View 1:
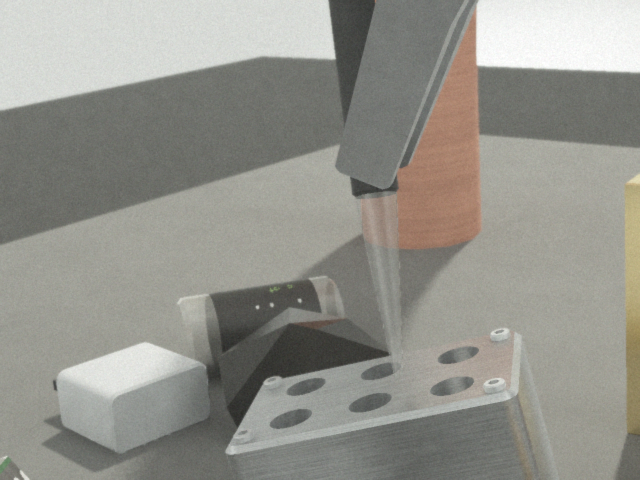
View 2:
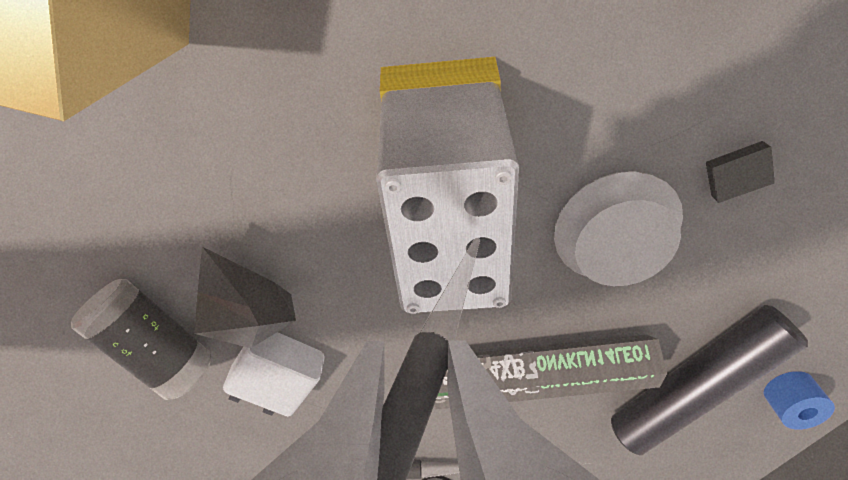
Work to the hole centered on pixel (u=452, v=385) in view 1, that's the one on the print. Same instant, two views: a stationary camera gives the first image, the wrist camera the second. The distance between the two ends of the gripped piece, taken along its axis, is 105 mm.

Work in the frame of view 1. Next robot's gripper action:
Swing the gripped piece's back end 9° to the left and 19° nearer to the camera, pivoting on its tip. Shift the gripped piece 12.7 mm to the right and 4.4 mm nearer to the camera. Then push it straight in.
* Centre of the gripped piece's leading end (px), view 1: [398, 378]
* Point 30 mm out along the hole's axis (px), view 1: [421, 277]
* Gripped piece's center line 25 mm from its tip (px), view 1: [387, 283]
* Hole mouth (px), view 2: [480, 204]
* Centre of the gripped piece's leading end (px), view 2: [477, 240]
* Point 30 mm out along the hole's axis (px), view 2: [490, 269]
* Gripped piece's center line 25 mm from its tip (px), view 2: [457, 288]
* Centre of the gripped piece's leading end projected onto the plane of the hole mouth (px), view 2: [475, 231]
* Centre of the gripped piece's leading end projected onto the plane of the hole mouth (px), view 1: [403, 393]
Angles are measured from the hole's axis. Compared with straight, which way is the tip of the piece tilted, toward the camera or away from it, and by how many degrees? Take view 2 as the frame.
Away from the camera, 7°
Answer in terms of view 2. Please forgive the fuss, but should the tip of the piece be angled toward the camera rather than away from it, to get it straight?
Yes
